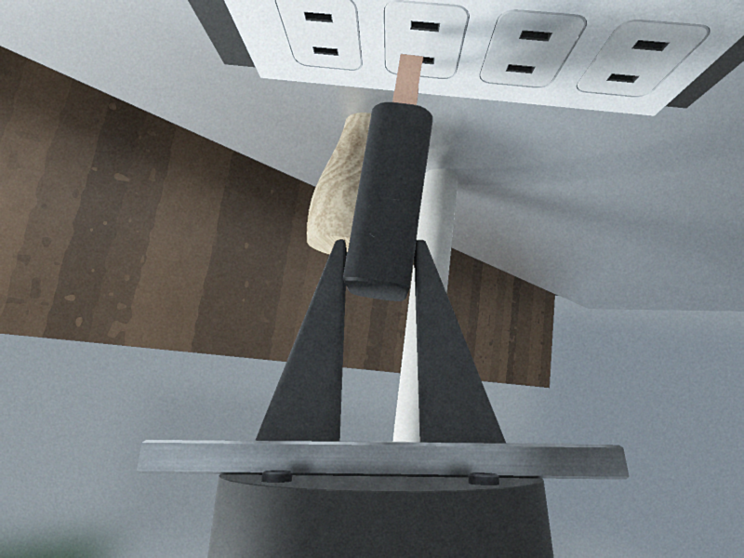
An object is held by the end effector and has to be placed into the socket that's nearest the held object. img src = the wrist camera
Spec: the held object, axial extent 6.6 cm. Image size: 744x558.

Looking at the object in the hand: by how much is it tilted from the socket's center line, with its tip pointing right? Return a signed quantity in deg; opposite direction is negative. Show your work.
Tip at (410,71)
50 mm back along its center line: (385,234)
If it were straight, that would be at (387,235)
The difference has a component of 2.7 px left
At about 3.72 px/mm, that's 2.7 / 3.72 = 0.7 mm
Its rear end leans asin(0.7 / 50) = 1° that way, so its tip points right
Final answer: 1
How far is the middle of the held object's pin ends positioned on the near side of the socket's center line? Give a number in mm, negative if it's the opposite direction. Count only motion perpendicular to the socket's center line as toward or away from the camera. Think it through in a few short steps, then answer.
Tip at (410,71), socket at (423,44)
Gap along the axis ≈ 7.1 mm
Pushed straight in, it lands at (413,50)
Its miss has a component of 7.6 px to the far side
Scale that way ≈ 2.58 px/mm
Offset = 7.6 / 2.58 = 2.9 mm
Final answer: -2.9
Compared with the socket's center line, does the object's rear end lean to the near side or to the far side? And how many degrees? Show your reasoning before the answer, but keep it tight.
If it were straight, the object would be seen about 52° from end-on
It's seen about 51° from end-on
Its rear end leans 52 - 51 = 1° to the near side, so its tip points to the far side
Final answer: 1° to the near side
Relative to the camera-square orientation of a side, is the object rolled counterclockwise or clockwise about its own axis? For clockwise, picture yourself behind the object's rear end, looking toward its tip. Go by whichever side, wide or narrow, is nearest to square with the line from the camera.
counterclockwise
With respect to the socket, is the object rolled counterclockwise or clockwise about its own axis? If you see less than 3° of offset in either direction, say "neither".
neither
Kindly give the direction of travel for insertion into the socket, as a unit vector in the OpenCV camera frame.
[0.14, -0.97, 0.17]
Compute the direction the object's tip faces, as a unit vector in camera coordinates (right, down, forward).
[0.15, -0.97, 0.19]
